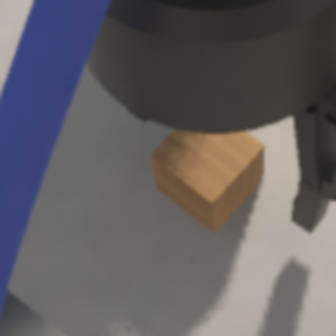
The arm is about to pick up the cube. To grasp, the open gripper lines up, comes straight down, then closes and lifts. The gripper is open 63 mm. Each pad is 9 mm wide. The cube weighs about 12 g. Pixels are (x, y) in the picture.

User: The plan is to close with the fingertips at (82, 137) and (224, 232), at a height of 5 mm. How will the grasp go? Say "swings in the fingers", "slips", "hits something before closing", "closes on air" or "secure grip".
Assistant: slips
